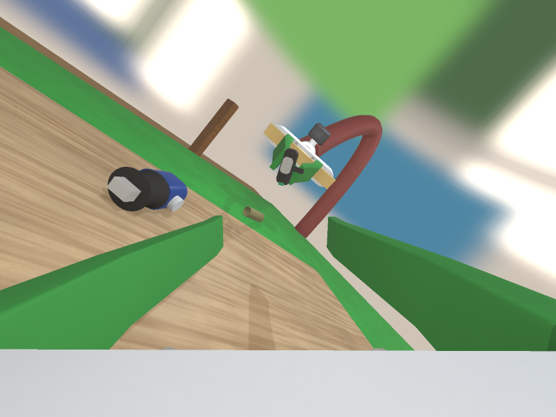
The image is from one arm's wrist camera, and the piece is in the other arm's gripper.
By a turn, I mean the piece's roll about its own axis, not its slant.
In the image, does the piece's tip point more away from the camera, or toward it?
Toward
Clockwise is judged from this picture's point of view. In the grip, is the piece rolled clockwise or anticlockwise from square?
Anticlockwise
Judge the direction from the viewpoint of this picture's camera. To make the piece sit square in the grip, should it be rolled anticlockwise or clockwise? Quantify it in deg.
Clockwise, 22°
